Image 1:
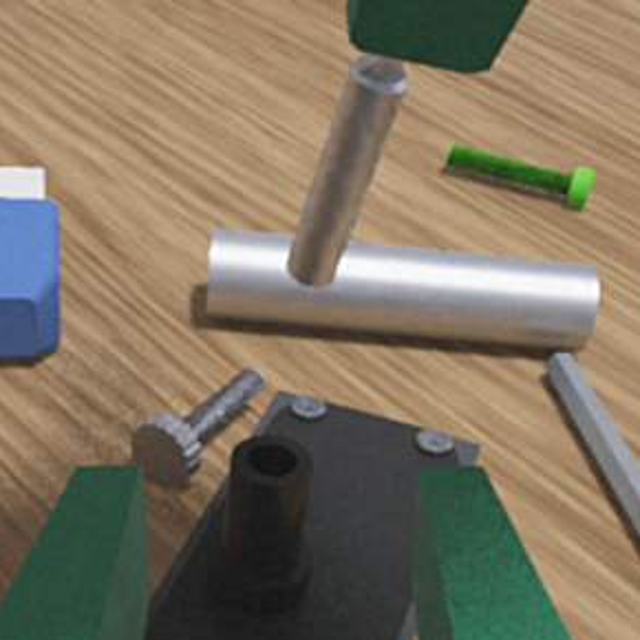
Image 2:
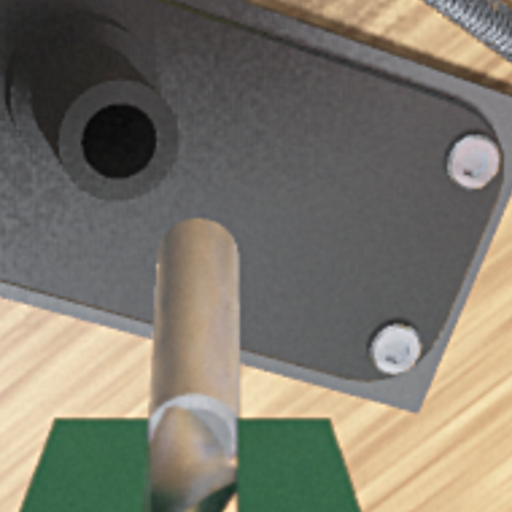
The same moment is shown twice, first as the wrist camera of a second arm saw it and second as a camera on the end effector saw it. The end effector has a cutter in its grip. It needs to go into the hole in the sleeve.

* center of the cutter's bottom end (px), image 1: [309, 272]
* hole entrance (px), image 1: [271, 460]
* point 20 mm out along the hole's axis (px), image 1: [287, 334]
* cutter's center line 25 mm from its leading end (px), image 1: [369, 102]
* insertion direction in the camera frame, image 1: [-0.11, 0.76, 0.64]
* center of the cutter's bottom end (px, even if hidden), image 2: [197, 252]
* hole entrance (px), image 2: [119, 141]
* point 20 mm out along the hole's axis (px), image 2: [164, 201]
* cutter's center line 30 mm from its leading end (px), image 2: [194, 446]
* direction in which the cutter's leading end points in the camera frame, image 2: [0.00, -0.55, 0.84]
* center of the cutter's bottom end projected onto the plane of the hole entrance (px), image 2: [128, 160]
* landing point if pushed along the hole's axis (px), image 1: [284, 456]

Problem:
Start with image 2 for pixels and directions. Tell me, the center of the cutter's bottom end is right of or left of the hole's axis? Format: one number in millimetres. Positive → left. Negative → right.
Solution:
-1

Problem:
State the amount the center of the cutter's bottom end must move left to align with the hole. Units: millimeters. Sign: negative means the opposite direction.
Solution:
1

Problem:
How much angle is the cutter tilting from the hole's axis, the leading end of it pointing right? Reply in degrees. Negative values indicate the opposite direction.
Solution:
13

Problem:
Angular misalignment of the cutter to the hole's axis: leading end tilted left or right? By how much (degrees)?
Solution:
right, 13 degrees

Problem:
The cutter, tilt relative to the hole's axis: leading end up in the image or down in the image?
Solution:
up

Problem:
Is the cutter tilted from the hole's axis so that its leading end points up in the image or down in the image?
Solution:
up

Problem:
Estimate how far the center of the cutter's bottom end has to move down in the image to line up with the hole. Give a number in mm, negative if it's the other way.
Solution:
-2

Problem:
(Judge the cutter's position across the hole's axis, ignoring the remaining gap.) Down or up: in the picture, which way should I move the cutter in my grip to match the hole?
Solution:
up

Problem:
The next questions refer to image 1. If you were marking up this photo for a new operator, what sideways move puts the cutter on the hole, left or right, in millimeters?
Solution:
Left, 2 mm

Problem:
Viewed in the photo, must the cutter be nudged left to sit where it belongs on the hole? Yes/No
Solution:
Yes
